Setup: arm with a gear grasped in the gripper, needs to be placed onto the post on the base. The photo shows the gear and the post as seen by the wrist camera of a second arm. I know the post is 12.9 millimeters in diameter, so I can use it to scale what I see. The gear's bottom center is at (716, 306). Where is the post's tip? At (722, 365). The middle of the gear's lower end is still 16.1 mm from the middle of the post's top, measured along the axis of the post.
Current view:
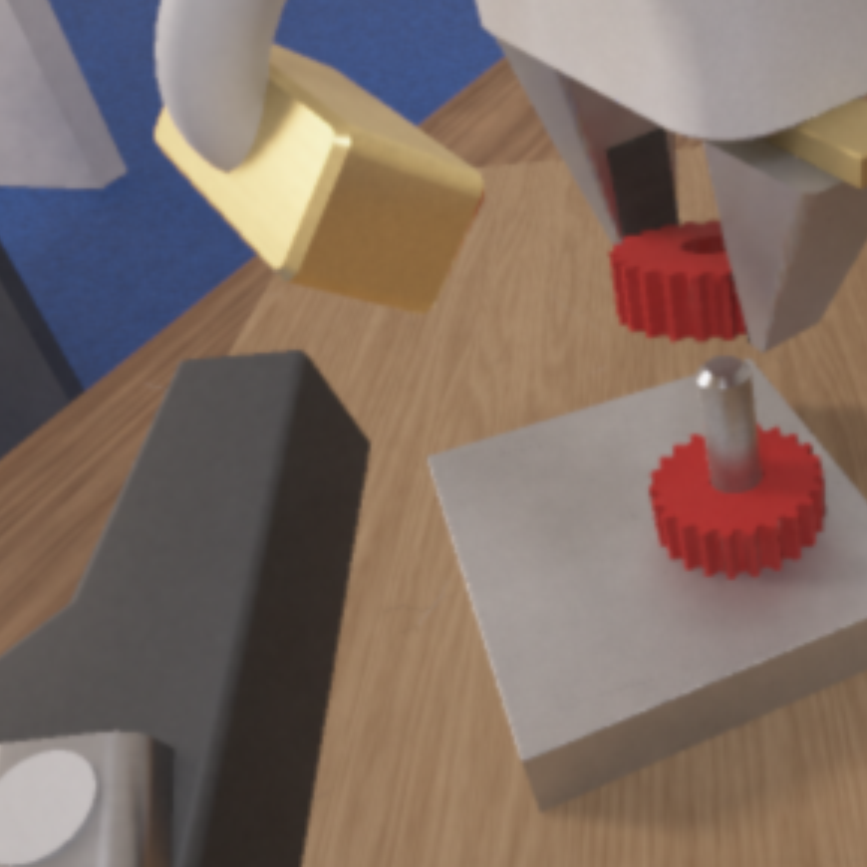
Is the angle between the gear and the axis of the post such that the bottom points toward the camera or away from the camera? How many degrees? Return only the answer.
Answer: Toward, 11.5 deg

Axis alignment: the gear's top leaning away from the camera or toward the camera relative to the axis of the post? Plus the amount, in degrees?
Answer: Away, 11.5 deg

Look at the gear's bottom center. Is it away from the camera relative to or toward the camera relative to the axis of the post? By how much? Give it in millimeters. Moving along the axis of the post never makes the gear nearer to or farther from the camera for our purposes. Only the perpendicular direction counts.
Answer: Toward, 0.3 mm

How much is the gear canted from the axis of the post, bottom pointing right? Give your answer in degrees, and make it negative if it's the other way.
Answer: -1.9
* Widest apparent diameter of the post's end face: 38 px
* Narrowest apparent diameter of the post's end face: 21 px
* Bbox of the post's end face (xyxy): [703, 355, 741, 376]
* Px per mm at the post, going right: 4.3
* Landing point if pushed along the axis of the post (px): (724, 366)
